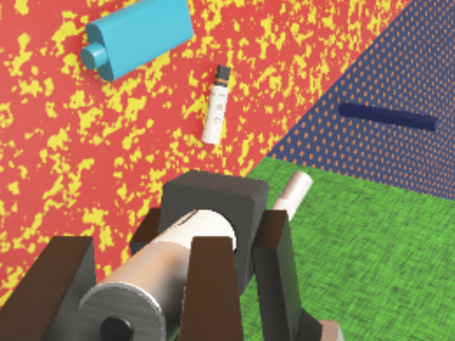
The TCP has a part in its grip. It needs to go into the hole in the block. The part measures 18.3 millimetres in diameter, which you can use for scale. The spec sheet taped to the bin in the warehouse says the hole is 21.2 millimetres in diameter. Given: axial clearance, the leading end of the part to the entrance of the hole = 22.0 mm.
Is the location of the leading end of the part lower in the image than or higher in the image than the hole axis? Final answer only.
higher

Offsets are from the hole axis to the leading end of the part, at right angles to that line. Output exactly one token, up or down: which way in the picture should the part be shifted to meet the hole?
down

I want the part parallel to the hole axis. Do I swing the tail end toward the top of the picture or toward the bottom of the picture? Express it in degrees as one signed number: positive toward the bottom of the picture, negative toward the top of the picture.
0.0

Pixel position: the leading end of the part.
x=204, y=241

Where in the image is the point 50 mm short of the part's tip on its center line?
x=145, y=302

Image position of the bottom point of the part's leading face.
x=204, y=272

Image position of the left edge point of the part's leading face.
x=173, y=239

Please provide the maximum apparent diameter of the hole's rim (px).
66 px

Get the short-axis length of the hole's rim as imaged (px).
62 px

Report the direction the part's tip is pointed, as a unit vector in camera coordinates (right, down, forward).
[0.17, -0.10, 0.98]

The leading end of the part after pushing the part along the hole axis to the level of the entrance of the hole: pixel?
x=220, y=223

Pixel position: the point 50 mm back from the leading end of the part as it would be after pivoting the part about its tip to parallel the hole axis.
x=145, y=302
